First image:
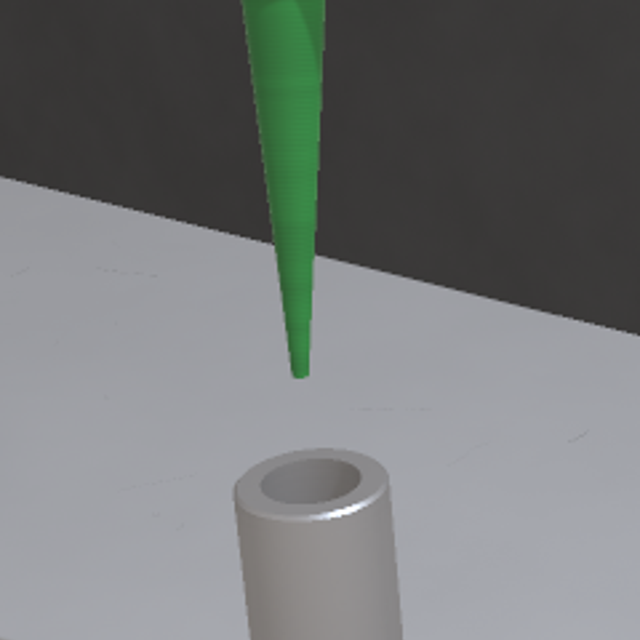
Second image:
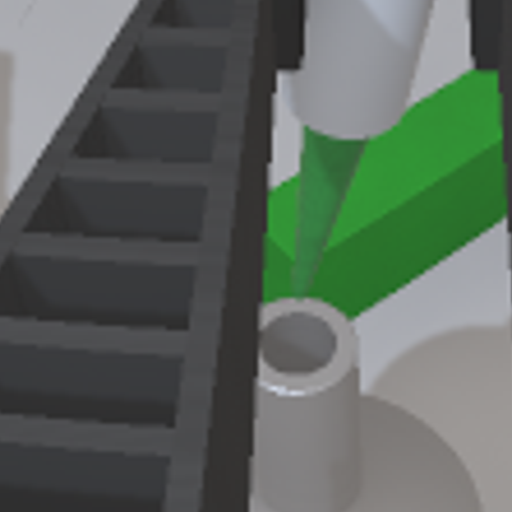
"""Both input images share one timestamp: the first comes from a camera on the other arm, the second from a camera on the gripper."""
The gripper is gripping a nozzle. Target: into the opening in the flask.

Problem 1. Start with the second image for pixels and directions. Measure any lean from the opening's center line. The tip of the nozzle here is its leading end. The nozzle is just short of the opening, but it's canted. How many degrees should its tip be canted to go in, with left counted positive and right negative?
-9°
